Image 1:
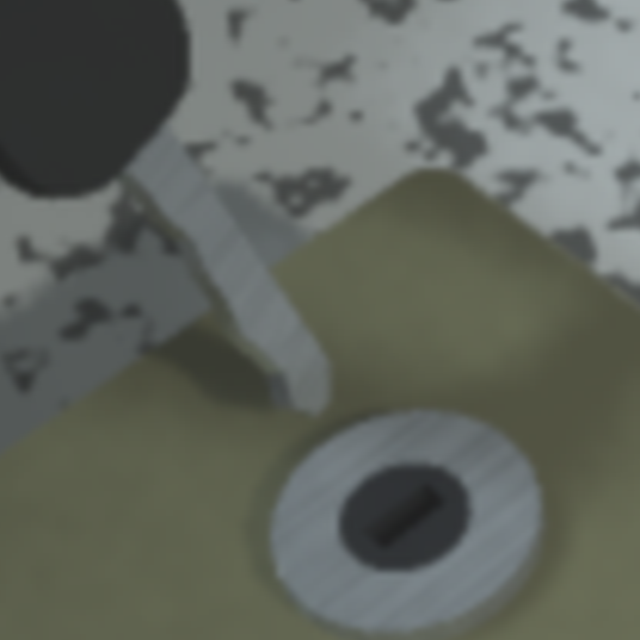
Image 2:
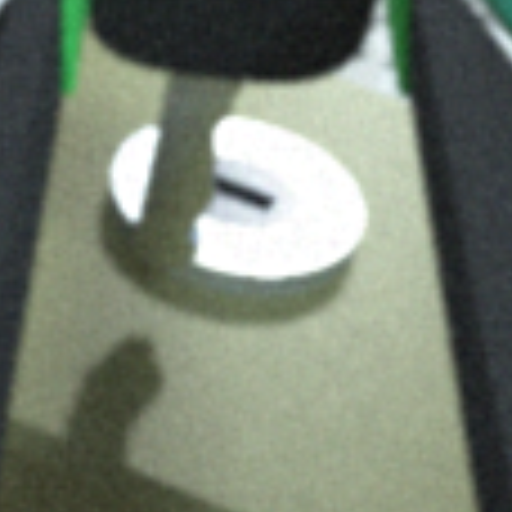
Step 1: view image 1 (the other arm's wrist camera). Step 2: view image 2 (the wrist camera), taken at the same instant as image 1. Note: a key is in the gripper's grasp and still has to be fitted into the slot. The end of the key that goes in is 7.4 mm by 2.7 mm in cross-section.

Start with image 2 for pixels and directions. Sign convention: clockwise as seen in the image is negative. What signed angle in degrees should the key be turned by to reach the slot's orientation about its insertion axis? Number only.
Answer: -23
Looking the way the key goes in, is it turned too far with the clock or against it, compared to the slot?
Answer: Against it
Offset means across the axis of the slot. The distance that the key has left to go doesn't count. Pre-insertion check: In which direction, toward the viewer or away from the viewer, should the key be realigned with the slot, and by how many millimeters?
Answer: Away from the viewer, 15.7 mm
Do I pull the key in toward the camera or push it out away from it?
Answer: Push it out away from the camera, 15.7 mm.
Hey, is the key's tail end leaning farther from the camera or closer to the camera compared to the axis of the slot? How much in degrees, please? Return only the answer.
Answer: closer, 22°
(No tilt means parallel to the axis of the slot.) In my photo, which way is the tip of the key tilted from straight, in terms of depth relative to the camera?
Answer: Away from the camera
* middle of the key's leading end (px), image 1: (315, 407)
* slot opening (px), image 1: (404, 516)
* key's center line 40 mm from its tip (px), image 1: (86, 80)
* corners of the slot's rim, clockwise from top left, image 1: (362, 531), (425, 483), (447, 501), (383, 550)
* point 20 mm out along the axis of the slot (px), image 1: (362, 380)
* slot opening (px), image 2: (238, 192)
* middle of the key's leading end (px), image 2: (167, 255)
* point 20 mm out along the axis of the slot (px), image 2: (272, 32)
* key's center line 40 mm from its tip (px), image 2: (226, 13)
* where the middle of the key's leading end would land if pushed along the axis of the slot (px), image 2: (164, 268)
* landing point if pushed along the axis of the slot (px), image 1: (318, 417)
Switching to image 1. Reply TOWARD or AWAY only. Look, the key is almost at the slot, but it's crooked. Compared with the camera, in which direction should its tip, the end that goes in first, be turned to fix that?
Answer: AWAY
